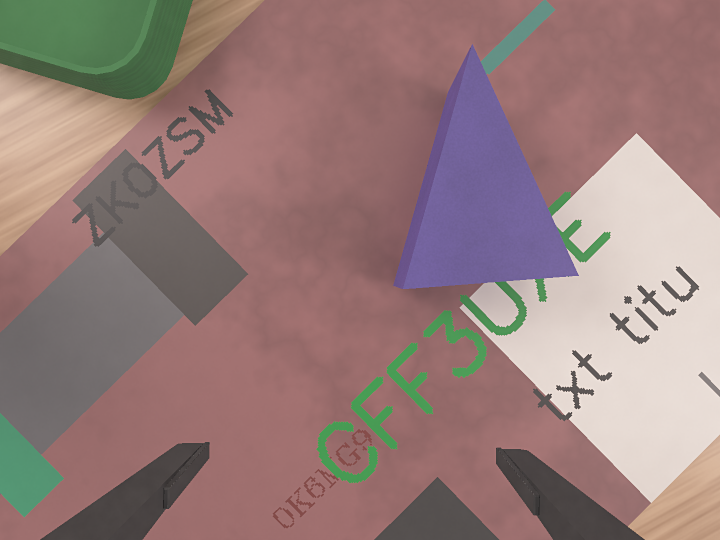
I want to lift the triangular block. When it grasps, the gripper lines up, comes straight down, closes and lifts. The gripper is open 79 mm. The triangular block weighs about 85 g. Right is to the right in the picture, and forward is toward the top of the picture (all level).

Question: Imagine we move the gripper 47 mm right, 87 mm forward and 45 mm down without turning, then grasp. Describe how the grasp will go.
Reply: It's held firmly, and lifts cleanly.

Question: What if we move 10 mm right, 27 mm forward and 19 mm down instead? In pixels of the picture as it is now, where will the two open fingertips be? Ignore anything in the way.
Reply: (262, 339) and (504, 344)

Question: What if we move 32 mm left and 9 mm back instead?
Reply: (94, 483) and (381, 488)

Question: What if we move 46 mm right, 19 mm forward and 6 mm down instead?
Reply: (376, 375) and (645, 380)

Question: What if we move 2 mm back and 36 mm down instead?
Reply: (247, 409) and (460, 413)
